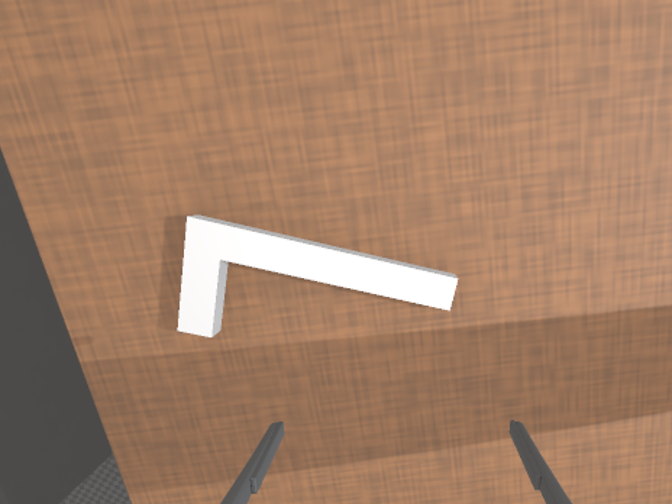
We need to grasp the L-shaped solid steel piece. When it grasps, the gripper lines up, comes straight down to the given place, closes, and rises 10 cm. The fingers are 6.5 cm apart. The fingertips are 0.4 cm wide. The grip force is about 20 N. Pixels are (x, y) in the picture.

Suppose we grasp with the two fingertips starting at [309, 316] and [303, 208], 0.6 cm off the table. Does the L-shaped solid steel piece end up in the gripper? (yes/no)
yes
